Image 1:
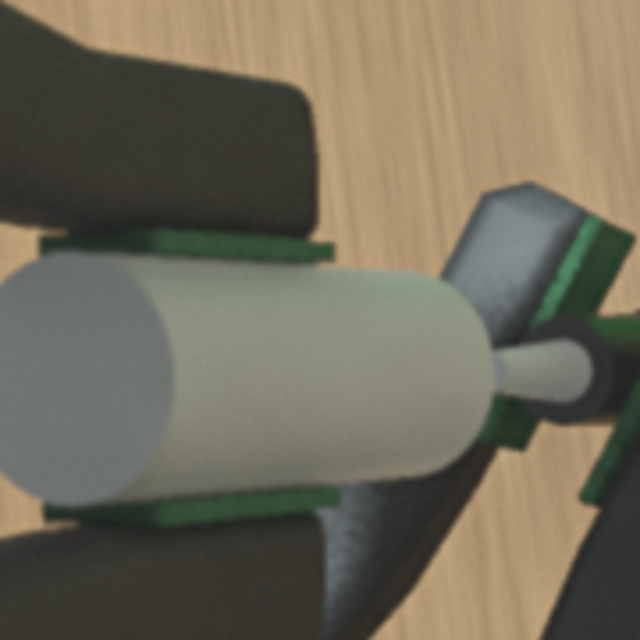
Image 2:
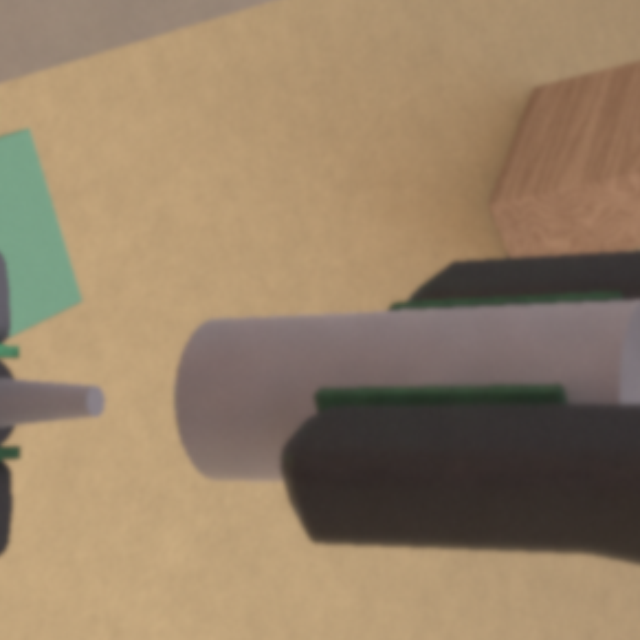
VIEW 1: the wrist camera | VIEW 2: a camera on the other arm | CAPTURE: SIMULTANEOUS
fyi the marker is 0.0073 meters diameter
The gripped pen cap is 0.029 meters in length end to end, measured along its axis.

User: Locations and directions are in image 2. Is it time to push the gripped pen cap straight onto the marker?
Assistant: Yes. It's lined up and straight, so guide it straight on.
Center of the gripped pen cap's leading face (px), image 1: [405, 373]
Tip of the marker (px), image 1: [490, 372]
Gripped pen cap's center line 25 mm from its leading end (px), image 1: [125, 378]
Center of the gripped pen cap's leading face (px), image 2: [215, 399]
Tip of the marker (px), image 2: [95, 401]
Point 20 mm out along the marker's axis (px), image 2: [354, 398]
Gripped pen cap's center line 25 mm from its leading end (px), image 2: [578, 395]
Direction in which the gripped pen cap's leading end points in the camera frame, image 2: [-0.86, 0.02, 0.51]
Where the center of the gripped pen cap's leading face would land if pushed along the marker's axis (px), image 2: [95, 401]
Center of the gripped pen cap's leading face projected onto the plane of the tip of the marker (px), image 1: [490, 372]
